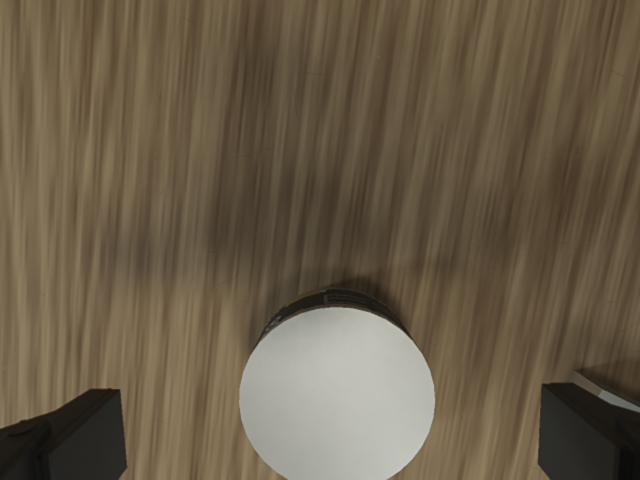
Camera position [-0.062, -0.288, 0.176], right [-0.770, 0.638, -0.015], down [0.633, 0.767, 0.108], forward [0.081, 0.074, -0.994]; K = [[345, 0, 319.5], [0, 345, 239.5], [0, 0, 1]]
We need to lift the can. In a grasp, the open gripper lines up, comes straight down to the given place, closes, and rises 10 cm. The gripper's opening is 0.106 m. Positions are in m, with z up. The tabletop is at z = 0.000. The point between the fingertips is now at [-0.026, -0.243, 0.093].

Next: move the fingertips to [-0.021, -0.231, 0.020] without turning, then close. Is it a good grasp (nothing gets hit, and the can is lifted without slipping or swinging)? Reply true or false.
true

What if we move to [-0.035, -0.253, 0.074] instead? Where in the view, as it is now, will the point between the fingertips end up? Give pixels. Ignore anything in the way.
[330, 345]

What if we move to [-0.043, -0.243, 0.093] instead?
[381, 386]
